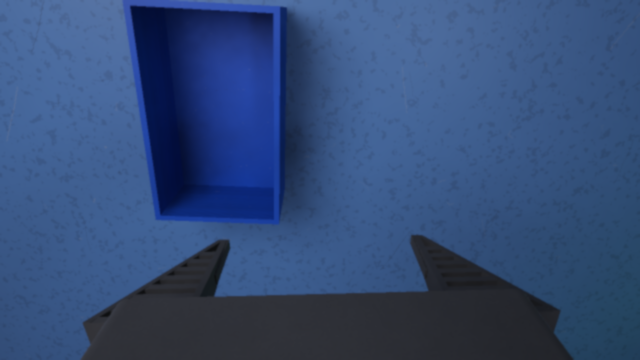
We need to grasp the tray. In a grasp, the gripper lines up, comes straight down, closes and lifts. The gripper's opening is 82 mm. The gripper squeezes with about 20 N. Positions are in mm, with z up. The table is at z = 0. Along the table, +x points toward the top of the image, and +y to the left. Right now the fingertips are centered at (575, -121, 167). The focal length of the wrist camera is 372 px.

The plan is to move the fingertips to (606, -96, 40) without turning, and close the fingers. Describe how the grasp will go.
It's held firmly, and lifts cleanly.

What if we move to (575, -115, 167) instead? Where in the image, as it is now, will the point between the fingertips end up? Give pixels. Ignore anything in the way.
(306, 241)

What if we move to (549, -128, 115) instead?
(330, 229)

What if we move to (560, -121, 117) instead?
(319, 215)

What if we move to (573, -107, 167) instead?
(289, 245)

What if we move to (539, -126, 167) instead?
(329, 303)

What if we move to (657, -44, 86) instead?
(179, 37)

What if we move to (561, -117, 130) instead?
(312, 225)
